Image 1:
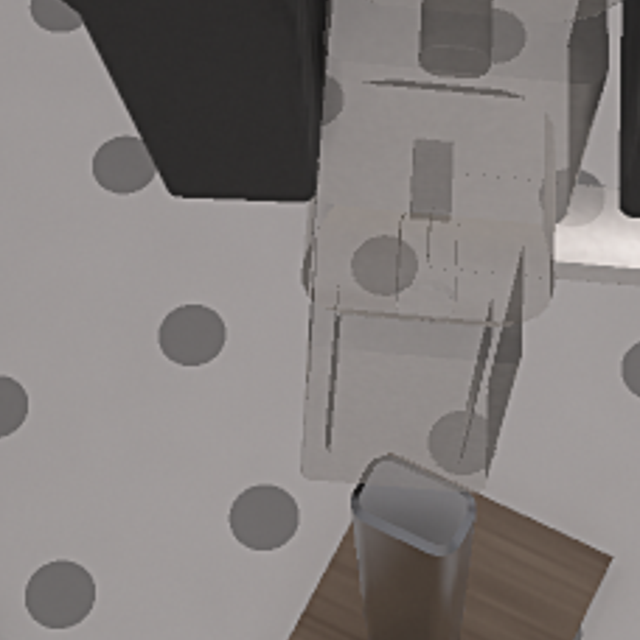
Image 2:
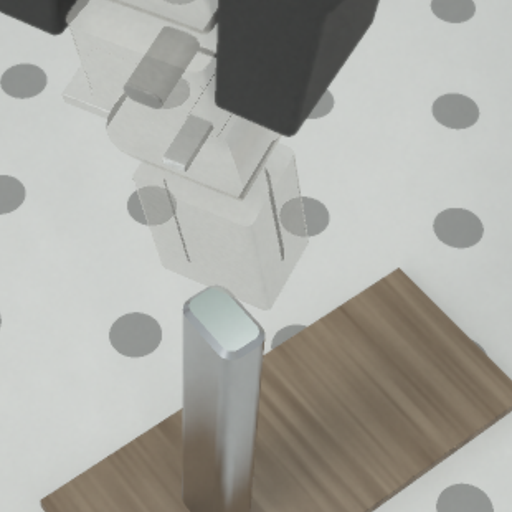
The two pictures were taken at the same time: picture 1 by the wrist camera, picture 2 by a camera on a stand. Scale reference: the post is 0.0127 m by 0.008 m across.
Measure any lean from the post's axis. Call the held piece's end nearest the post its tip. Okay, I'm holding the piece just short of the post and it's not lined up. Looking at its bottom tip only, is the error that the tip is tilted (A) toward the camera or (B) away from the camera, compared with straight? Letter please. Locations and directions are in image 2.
B
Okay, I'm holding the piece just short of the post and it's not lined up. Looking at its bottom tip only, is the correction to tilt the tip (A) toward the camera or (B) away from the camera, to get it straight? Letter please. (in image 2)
A
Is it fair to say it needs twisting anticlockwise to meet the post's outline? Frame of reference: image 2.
No
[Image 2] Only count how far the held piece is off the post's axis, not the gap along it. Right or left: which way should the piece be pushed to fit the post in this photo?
It should be pushed to the left.
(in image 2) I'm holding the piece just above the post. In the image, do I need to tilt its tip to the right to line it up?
No
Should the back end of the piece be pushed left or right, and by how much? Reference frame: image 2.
Right, 8°
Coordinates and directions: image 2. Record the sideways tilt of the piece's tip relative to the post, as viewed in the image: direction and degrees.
Right, 8°
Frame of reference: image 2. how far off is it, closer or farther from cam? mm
closer, 1.6 mm
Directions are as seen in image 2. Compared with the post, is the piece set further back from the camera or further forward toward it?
Further forward
